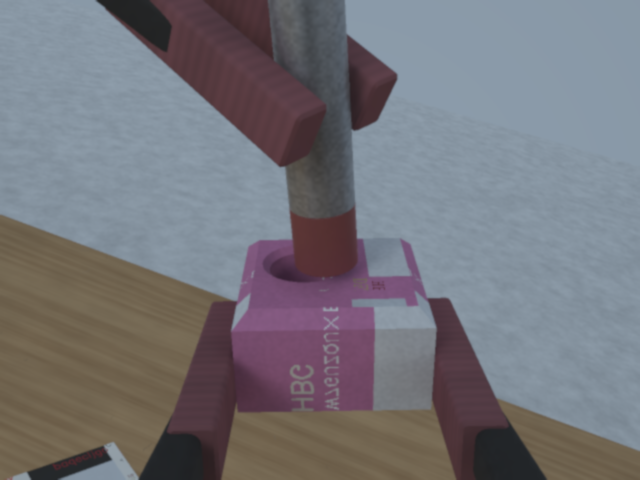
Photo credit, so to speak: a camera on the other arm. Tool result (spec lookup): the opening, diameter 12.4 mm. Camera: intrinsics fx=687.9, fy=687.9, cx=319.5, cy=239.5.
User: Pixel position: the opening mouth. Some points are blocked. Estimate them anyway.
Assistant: [305, 262]
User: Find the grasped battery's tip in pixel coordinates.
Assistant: [326, 262]
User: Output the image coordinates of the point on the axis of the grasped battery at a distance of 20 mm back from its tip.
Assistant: [317, 148]
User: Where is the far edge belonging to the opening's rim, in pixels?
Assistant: [305, 246]
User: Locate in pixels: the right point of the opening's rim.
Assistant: [341, 261]
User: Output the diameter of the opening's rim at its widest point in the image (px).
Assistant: 72
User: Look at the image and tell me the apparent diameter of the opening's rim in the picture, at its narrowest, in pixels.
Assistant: 32
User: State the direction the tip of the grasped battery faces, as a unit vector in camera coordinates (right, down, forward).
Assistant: [0.07, 0.88, 0.47]
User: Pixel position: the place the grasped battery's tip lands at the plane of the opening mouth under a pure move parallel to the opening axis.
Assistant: [326, 271]
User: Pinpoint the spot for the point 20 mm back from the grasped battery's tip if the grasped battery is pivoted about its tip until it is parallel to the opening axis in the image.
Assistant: [325, 145]
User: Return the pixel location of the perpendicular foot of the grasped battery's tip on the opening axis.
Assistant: [305, 253]
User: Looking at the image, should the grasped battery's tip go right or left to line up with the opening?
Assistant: Left
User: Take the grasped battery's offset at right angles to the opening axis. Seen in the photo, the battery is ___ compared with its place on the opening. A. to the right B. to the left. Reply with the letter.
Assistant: A
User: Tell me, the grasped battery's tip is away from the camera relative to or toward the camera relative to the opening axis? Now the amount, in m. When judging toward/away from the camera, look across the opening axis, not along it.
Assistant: 0.0035 m toward
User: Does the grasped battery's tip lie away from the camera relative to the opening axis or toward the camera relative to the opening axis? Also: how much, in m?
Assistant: 0.0035 m toward
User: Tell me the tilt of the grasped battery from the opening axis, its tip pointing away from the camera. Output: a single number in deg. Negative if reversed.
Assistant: 4
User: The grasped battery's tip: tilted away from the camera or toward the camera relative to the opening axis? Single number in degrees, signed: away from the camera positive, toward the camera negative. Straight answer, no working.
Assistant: 4
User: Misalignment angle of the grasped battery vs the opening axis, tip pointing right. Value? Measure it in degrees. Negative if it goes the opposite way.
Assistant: 3
